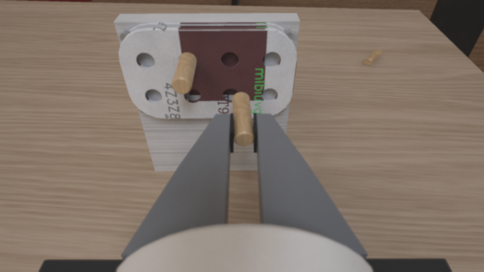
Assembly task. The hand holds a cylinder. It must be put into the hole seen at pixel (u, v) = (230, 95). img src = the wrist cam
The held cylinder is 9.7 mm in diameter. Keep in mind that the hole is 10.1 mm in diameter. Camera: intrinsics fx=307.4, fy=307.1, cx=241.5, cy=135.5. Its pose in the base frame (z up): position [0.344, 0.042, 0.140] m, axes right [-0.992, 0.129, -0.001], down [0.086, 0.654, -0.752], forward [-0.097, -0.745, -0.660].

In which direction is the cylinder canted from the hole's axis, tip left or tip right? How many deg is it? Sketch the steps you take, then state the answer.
Tip at x=240, y=98
30 mm back along its center line: x=244, y=135
If it were straight, that would be at x=241, y=134
The difference has a component of 2.7 px right
At about 2.08 px/mm, that's 2.7 / 2.08 = 1.3 mm
Its tail end leans asin(1.3 / 30) = 2° that way, so its tip points left
So: Left, 2°
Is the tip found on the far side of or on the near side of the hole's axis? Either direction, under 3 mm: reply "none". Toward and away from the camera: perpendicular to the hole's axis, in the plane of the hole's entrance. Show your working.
Tip at x=240, y=98, hole at x=230, y=95
Gap along the axis ≈ 13.8 mm
Pushed straight in, it lands at x=240, y=85
Its miss has a component of 10.5 px to the near side
Scale that way ≈ 1.43 px/mm
Offset = 10.5 / 1.43 = 7.3 mm
So: Near side
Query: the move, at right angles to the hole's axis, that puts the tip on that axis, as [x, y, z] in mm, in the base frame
[5.9, -0.7, -7.3]
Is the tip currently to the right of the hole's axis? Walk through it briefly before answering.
Tip at x=240, y=98, hole at x=230, y=95
Gap along the axis ≈ 13.8 mm
Pushed straight in, it lands at x=240, y=85
Its miss has a component of 9.7 px right
Scale that way ≈ 1.68 px/mm
Offset = 9.7 / 1.68 = 5.8 mm
So: Yes
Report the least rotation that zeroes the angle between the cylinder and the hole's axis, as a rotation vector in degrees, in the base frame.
[2, 0, -2]
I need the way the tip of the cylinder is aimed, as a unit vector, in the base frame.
[-0.08, -1.00, 0.04]
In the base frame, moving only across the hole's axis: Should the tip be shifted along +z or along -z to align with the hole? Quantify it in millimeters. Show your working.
Move right ≈ -5.8 mm, along [-0.99, 0.12, -0.02]
Move to the far side ≈ 7.4 mm, along [0.02, 0.00, -1.00]
z: -5.8 × -0.02 + 7.4 × -1.0 = -7.3 mm
So: -z, 7.3 mm
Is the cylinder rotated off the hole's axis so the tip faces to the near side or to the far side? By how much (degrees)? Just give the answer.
Near side, 2°
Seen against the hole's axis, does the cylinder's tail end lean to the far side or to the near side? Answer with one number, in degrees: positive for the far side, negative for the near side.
+2
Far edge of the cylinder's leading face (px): x=240, y=104
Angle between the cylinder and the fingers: 4°
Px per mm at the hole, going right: 1.7
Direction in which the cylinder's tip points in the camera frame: [-0.05, -0.69, 0.73]
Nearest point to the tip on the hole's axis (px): x=230, y=109
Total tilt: 3°
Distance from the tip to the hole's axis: 9.4 mm
